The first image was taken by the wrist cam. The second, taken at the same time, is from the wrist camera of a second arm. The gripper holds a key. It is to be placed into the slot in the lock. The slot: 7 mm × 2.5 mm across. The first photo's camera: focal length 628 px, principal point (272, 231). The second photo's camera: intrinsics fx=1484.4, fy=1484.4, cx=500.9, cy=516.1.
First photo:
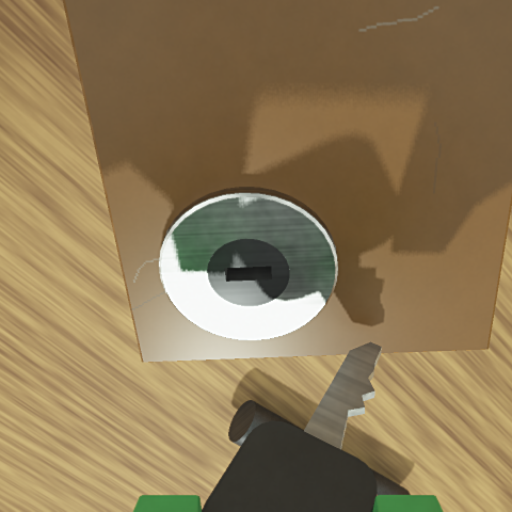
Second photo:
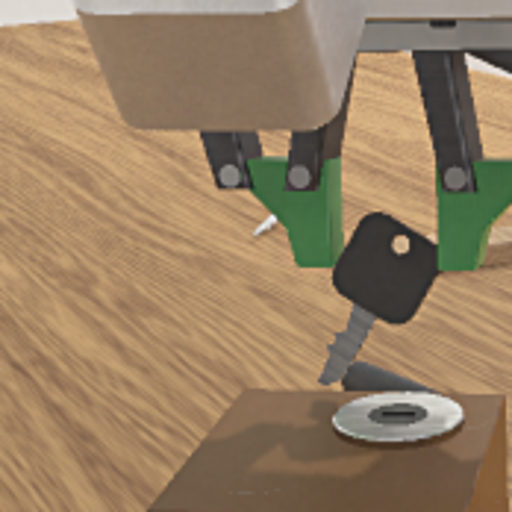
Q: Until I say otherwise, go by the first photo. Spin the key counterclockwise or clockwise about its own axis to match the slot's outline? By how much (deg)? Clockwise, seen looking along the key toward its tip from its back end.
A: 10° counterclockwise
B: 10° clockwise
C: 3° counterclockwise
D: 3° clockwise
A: C
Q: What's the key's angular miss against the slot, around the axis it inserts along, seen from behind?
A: 3 degrees clockwise
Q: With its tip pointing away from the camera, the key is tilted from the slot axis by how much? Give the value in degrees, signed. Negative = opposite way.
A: -13
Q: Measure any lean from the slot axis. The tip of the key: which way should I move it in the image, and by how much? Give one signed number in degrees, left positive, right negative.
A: 31°
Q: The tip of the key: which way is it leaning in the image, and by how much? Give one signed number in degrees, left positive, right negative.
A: -31°
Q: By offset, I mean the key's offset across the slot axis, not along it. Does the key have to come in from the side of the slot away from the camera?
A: Yes
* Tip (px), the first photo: (375, 347)
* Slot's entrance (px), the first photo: (248, 273)
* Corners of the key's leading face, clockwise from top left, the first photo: (370, 341), (381, 346), (381, 353), (370, 348)
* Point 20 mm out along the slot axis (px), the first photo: (242, 367)
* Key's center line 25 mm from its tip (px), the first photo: (302, 483)
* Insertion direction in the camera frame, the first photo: [0.01, -0.52, 0.85]
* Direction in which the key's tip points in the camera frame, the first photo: [0.50, -0.63, 0.59]
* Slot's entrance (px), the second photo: (398, 414)
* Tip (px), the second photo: (322, 383)
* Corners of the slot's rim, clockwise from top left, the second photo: (382, 411), (416, 412), (414, 416), (380, 416)
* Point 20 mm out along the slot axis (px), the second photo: (393, 321)
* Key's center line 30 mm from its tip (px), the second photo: (390, 263)
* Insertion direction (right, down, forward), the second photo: [0.02, 0.90, 0.43]
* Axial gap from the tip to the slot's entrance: 0.9 mm
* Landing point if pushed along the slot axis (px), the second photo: (322, 387)
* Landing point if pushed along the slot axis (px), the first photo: (375, 344)
